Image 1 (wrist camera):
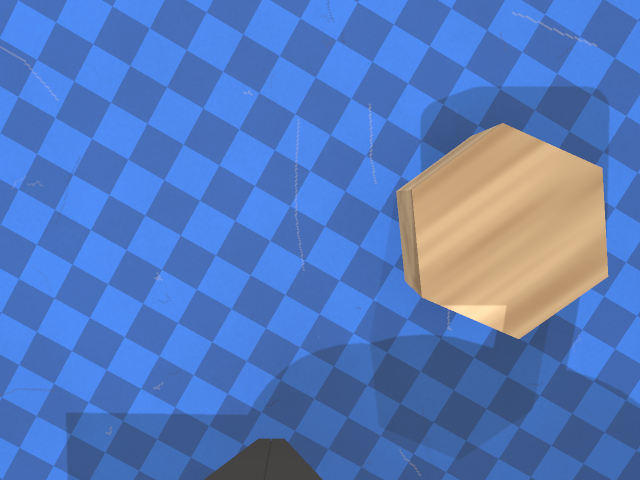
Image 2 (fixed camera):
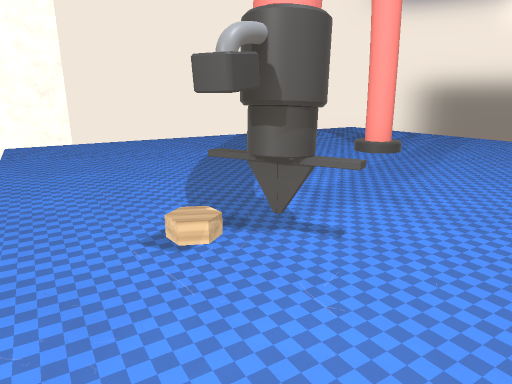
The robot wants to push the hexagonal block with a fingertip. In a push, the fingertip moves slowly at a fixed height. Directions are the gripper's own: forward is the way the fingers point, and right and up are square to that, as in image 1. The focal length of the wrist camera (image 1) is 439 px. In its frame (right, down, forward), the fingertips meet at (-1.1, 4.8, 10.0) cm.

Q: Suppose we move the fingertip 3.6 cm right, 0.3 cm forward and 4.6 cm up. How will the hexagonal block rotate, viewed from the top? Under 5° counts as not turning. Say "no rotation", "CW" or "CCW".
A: CW
